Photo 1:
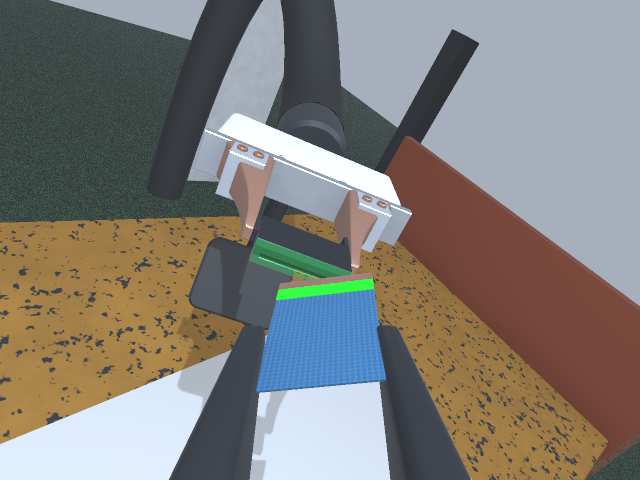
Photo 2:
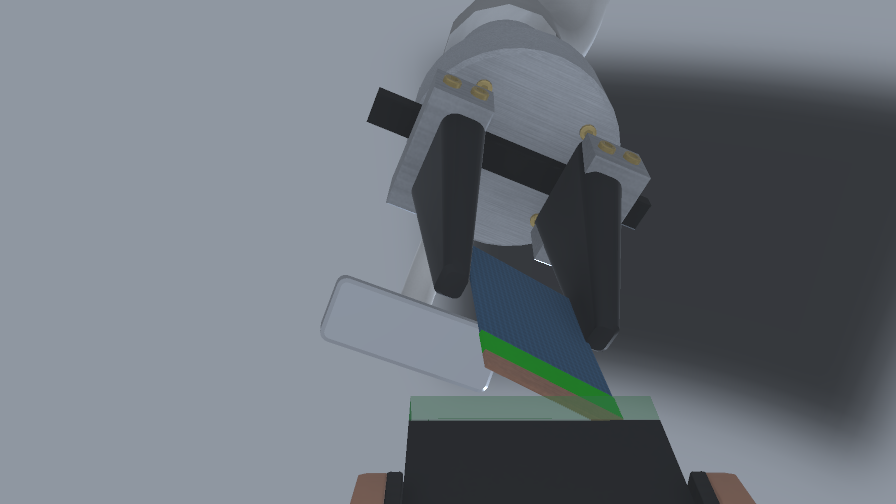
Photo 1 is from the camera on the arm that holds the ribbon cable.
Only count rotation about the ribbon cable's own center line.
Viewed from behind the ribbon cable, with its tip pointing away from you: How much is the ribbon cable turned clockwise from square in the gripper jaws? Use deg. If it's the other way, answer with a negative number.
-9

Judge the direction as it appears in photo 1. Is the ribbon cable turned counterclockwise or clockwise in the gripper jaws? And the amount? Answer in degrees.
counterclockwise, 9°
